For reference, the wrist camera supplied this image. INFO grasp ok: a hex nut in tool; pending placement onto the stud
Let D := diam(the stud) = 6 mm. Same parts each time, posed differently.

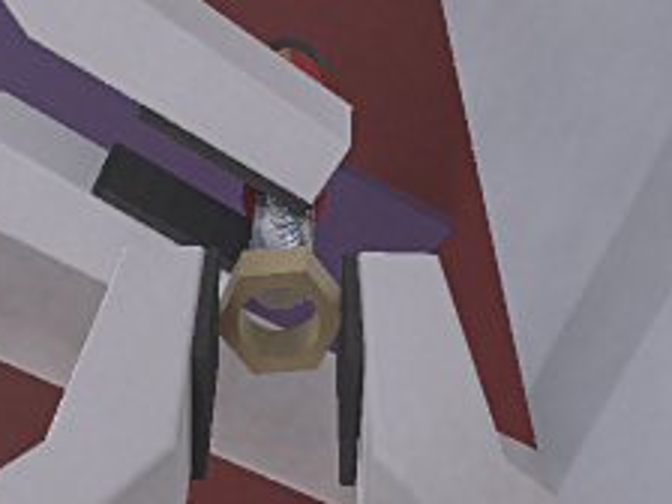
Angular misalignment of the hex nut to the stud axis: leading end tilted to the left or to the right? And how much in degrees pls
0 deg
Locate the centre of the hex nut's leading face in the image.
(280,295)
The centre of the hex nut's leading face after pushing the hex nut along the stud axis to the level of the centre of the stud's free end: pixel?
(280,282)

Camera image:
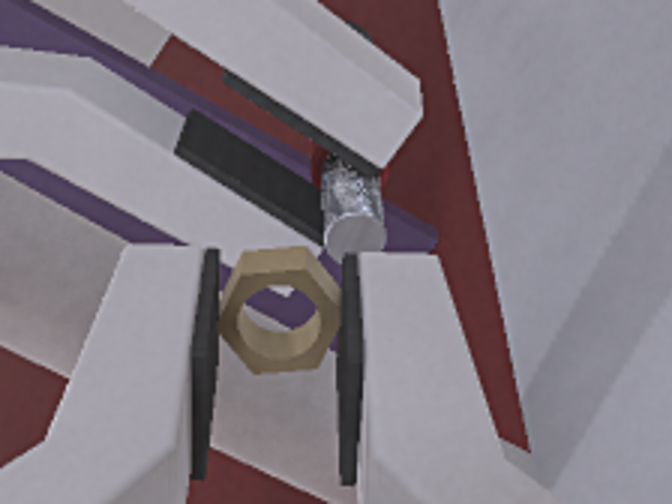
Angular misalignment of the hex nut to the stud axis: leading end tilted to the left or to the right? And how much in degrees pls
0 deg
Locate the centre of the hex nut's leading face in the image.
(280,296)
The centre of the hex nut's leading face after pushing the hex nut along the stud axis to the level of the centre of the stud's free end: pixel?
(282,242)
